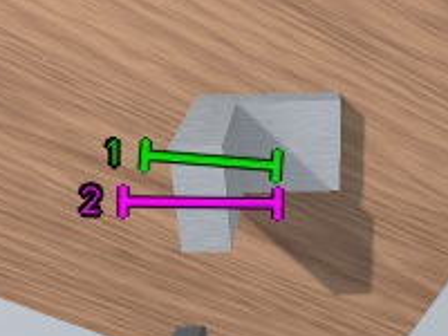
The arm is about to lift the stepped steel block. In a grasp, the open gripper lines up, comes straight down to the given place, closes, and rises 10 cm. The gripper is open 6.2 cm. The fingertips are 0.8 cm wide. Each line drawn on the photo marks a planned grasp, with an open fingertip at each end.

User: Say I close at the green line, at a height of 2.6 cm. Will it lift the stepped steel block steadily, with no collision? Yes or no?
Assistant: Yes
